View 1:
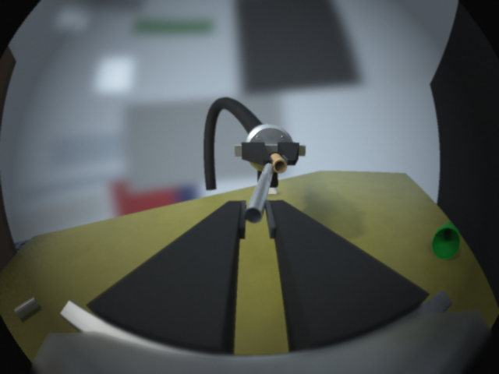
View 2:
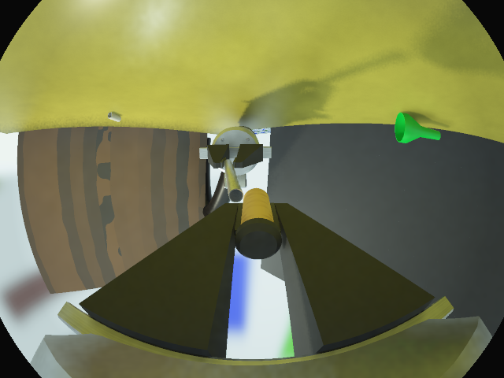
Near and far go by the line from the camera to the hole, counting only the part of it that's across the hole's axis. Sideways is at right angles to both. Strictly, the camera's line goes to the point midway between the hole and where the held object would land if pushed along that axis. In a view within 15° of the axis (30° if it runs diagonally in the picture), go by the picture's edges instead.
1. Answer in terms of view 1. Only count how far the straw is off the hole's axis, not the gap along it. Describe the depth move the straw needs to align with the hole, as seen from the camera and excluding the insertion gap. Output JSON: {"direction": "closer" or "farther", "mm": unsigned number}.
{"direction": "farther", "mm": 5.4}
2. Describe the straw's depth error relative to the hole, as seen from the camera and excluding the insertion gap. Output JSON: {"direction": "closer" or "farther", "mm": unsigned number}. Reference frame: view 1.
{"direction": "closer", "mm": 5.4}
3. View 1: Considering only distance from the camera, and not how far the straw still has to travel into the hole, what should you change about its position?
Move it farther from the camera
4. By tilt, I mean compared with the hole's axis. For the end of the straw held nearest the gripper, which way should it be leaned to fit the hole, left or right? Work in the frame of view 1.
right
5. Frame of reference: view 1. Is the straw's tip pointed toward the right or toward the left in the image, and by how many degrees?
Toward the right, 9°
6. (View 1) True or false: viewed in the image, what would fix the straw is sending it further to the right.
True
